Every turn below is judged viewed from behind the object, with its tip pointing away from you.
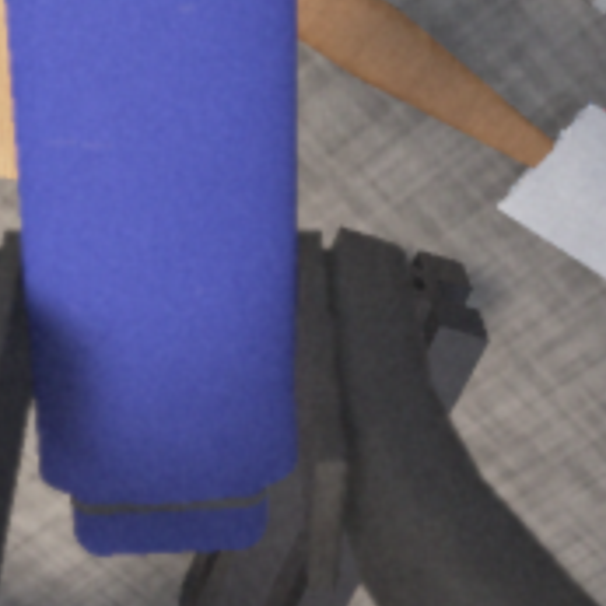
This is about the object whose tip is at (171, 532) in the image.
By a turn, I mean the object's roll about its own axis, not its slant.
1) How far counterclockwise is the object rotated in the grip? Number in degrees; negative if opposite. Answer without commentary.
3.5

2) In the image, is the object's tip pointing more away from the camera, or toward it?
away

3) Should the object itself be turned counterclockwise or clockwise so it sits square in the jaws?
clockwise
